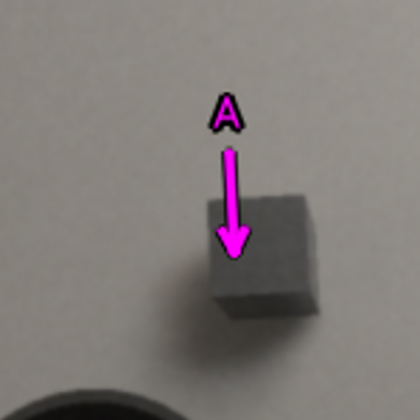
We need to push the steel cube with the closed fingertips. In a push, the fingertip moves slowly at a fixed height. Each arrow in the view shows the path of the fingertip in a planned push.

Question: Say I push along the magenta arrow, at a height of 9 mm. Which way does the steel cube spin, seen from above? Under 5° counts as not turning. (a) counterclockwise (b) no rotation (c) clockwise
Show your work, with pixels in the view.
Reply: The push goes from (229, 152) to (234, 252).
In the view, it goes mostly down.
The center of mass is at (266, 260). Projected to the push's height, it's at (270, 267).
The push's line passes left of the center of mass.
Pushing down, left of the center of mass, turns it counterclockwise.
Answer: a
